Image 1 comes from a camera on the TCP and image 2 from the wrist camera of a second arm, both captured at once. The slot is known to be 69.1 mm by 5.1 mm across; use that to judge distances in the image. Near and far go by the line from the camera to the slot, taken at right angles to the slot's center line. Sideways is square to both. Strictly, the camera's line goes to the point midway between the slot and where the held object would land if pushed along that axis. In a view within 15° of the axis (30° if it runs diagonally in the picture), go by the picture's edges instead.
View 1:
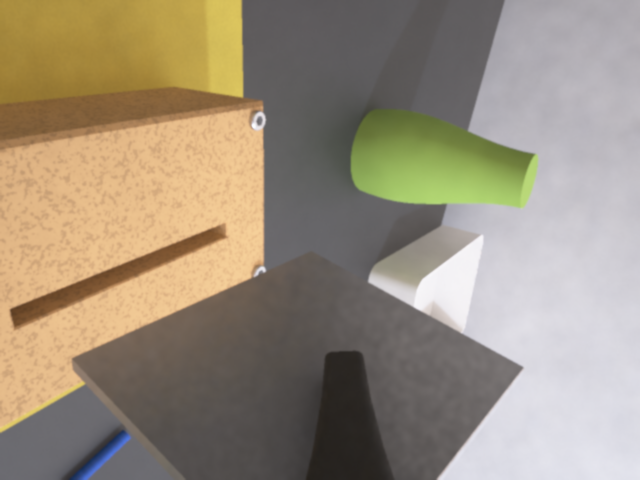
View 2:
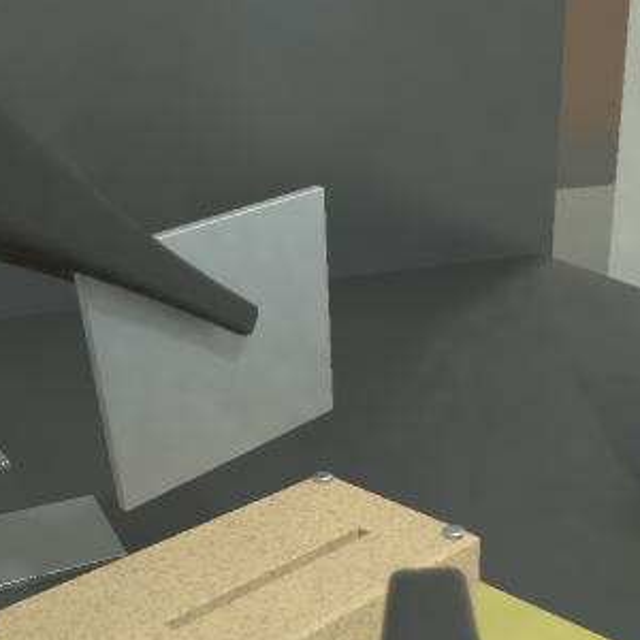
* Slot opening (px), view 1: (139, 266)
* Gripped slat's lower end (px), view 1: (215, 298)
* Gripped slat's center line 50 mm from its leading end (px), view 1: (394, 425)
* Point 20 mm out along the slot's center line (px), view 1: (189, 288)
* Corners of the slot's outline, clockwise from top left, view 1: (10, 309), (226, 222), (227, 236), (15, 328)
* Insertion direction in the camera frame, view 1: [-0.82, -0.26, 0.50]
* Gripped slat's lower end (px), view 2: (234, 454)
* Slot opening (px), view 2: (274, 573)
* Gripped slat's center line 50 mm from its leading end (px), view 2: (214, 269)
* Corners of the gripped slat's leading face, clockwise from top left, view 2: (119, 507), (325, 406), (332, 409), (126, 512)
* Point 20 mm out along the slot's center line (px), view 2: (269, 507)
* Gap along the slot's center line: 36 mm
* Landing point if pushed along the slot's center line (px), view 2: (245, 574)
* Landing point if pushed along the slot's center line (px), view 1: (119, 255)
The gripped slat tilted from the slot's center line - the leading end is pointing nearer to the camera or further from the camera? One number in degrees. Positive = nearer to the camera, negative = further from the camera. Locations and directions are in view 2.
-9
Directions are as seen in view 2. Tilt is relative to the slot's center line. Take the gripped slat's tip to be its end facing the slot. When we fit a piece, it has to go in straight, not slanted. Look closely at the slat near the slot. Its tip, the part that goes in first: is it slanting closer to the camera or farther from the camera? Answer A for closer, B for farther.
B
